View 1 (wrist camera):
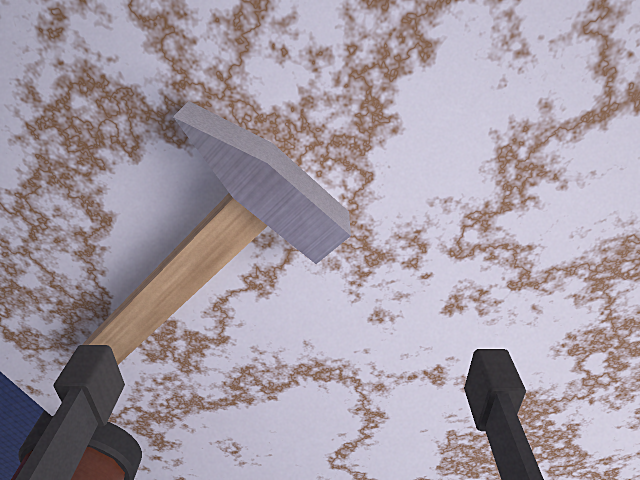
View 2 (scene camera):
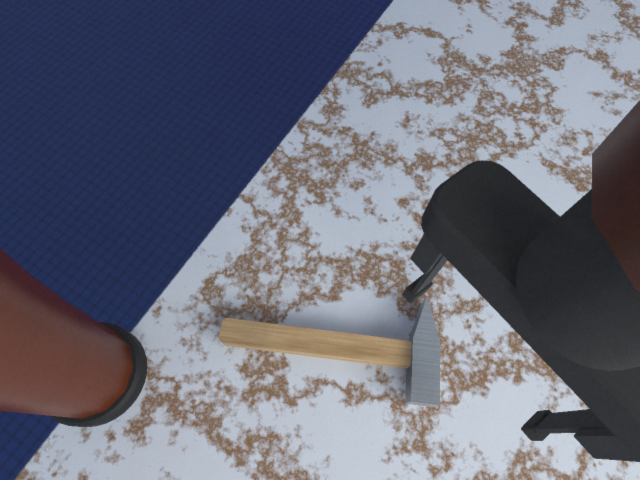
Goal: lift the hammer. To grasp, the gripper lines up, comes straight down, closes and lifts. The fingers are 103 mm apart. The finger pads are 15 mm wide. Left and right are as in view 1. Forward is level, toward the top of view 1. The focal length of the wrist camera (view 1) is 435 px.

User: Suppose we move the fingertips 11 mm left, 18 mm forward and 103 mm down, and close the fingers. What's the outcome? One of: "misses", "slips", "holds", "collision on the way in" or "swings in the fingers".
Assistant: holds

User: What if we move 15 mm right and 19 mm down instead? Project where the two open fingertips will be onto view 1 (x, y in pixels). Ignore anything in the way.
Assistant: (187, 321) and (499, 324)

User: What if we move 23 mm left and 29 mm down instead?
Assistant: (88, 300) and (380, 302)

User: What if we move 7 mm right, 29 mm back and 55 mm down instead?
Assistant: (202, 313) and (438, 315)

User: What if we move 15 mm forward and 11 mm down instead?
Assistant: (120, 302) and (468, 304)

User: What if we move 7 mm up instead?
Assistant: (110, 384) and (475, 388)

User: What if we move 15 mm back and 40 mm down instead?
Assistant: (169, 310) and (433, 313)
